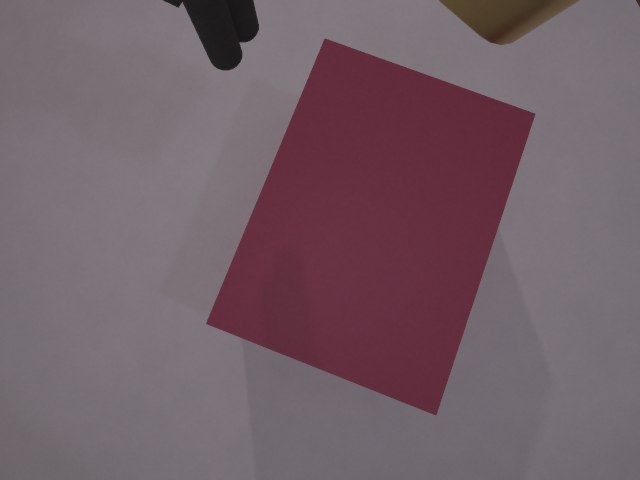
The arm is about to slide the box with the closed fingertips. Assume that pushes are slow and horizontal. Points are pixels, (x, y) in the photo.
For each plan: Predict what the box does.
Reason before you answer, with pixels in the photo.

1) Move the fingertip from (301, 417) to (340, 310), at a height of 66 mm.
Center of mass: (367, 227)
The line of the push goes through the center of mass.
That leaves almost no lever to turn it.
Answer: It slides along with almost no turn.
